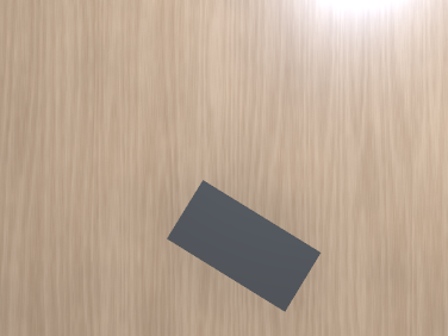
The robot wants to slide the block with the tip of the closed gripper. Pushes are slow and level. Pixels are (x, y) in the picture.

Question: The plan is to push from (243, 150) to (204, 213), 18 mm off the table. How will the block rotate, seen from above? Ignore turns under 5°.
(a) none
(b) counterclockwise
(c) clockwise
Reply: b
